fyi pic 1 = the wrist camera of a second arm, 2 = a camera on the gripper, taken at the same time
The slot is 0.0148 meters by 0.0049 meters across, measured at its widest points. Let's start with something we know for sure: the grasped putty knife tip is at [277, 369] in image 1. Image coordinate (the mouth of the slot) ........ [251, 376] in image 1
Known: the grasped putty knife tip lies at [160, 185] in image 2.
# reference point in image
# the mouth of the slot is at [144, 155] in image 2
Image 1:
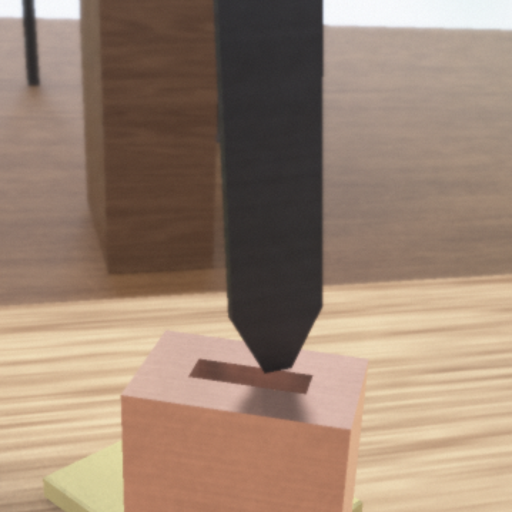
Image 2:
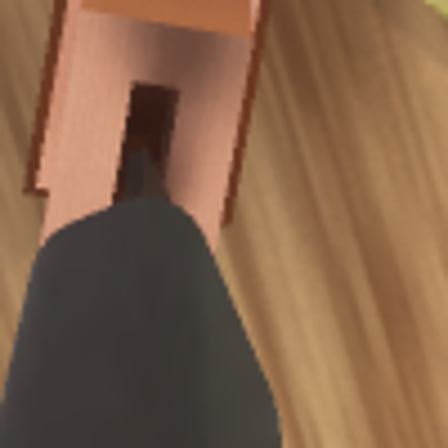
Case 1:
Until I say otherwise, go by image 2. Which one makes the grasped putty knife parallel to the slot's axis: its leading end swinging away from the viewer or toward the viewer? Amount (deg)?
Toward, 4°
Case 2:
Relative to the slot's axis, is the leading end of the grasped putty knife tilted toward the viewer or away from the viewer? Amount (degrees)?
Away, 4°
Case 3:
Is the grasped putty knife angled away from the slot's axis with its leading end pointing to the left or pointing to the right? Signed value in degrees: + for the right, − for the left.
0
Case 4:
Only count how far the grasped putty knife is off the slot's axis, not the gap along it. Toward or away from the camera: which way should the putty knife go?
Toward the camera
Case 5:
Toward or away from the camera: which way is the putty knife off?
Away from the camera
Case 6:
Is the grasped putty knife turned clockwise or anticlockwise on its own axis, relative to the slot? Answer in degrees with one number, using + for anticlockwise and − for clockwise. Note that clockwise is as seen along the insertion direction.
32
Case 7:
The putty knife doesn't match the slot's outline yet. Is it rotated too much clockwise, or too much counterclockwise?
It's rotated too much counterclockwise.
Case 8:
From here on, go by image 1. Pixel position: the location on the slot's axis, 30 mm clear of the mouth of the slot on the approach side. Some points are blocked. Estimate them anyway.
[262, 139]
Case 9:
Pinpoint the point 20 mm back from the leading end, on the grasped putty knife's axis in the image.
[273, 218]
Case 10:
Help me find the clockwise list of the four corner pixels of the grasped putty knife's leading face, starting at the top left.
[262, 370], [289, 365], [291, 368], [264, 373]
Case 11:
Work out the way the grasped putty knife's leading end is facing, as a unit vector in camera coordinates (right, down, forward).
[0.00, 0.89, 0.46]
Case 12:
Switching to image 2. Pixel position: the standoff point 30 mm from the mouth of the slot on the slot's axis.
[135, 256]
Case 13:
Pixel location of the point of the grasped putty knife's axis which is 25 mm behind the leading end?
[158, 252]
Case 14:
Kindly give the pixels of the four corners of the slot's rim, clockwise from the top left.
[132, 81], [180, 88], [156, 228], [108, 220]
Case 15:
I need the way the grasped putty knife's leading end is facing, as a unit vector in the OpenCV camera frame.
[-0.04, -0.10, 0.99]
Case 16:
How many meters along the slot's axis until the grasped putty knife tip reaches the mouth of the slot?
0.000 m
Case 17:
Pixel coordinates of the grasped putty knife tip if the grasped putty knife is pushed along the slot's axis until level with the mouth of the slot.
[160, 185]
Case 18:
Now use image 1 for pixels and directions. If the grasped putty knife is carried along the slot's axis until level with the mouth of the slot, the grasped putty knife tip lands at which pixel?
[277, 371]
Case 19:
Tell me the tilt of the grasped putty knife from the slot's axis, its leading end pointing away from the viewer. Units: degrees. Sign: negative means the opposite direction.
-1
